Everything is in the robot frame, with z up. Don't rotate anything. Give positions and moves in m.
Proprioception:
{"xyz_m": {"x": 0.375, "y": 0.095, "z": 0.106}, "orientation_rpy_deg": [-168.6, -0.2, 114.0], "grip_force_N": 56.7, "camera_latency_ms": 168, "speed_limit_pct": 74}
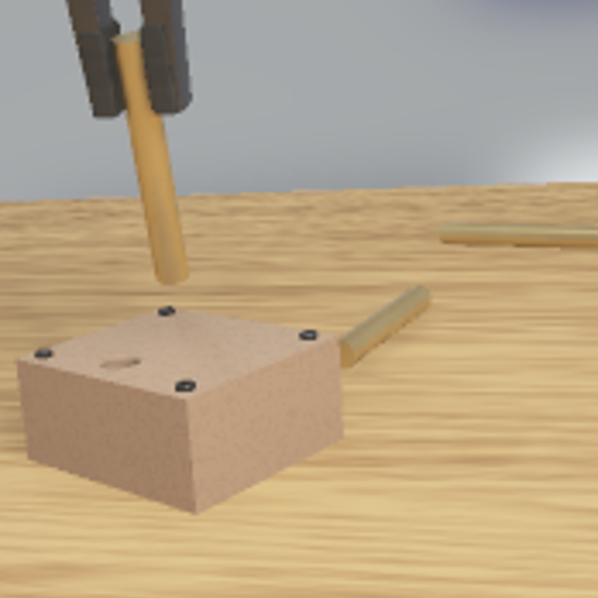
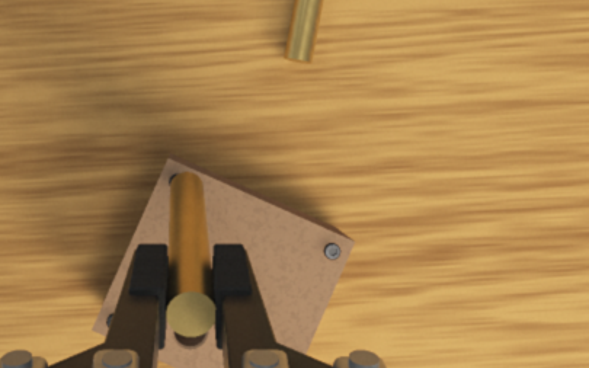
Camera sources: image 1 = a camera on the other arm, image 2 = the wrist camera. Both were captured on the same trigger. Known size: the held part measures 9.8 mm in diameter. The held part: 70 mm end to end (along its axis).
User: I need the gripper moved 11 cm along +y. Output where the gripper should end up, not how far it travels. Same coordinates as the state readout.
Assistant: {"x": 0.375, "y": 0.205, "z": 0.106}
